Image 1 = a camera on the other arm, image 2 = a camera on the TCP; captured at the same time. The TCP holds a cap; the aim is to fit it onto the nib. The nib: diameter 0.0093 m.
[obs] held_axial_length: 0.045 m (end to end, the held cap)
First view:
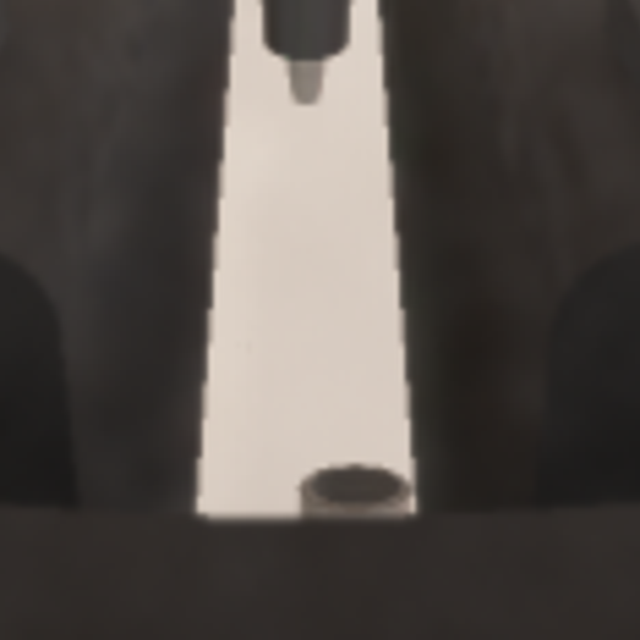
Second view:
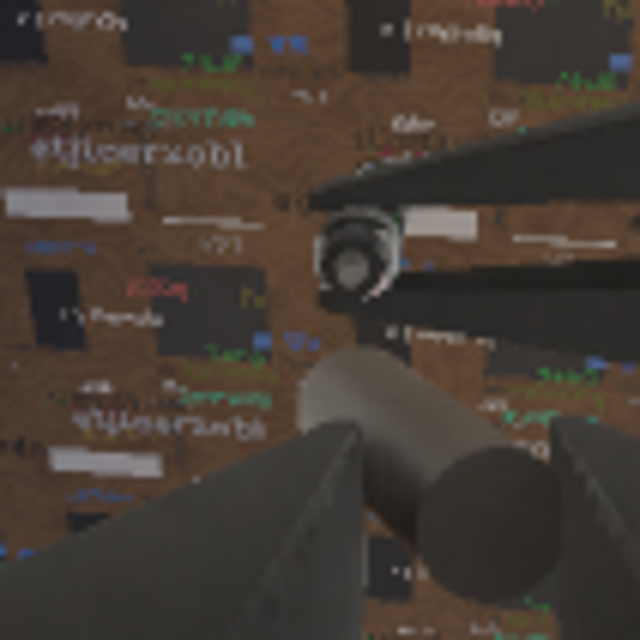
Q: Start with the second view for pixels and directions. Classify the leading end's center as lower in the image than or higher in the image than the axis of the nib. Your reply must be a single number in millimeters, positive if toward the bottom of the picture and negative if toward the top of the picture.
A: 5.4
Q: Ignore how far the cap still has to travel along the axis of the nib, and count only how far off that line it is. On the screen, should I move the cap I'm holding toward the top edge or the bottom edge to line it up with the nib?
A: top
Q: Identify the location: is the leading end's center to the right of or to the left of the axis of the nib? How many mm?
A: Right, 3.5 mm
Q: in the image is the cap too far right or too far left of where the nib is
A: too far right
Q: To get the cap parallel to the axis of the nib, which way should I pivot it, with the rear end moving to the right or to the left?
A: Left
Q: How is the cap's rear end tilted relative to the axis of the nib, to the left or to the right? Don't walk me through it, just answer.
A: Right
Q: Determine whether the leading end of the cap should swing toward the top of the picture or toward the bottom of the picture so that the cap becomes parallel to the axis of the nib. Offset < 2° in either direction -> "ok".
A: ok
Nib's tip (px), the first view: x=306, y=98
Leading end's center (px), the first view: x=355, y=485
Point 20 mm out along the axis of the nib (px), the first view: x=306, y=264
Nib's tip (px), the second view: x=349, y=275
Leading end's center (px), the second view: x=357, y=405
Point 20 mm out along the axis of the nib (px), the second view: x=339, y=303
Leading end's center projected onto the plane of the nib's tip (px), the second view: x=376, y=316
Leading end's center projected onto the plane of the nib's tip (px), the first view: x=362, y=113
